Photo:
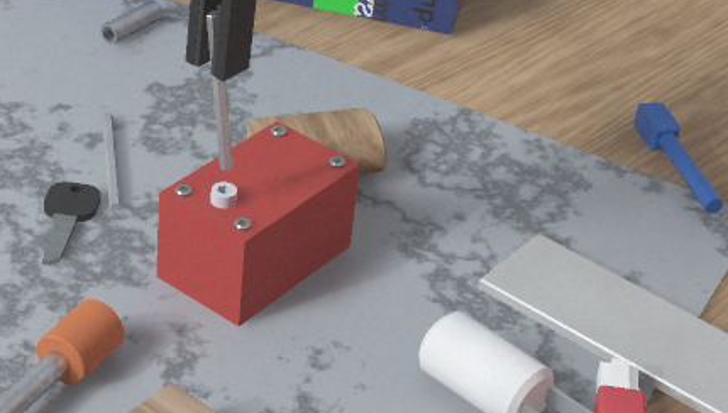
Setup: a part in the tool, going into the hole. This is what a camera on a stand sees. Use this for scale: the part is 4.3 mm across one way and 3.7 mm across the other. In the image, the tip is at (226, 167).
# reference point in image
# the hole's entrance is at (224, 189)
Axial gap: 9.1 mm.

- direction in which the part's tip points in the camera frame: [0.04, 0.79, 0.62]
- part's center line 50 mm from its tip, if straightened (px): (234, 29)
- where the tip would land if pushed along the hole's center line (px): (225, 190)
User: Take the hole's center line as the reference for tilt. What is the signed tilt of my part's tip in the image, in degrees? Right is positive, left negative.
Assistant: 7°
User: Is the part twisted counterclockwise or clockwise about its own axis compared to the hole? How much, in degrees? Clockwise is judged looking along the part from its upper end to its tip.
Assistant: Can't tell exactly from this view: probably between 6° clockwise and 43° counterclockwise. A closer look or another angle would help.
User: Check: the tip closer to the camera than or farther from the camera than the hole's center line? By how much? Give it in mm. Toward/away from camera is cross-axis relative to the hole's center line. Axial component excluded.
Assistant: closer, 0.5 mm
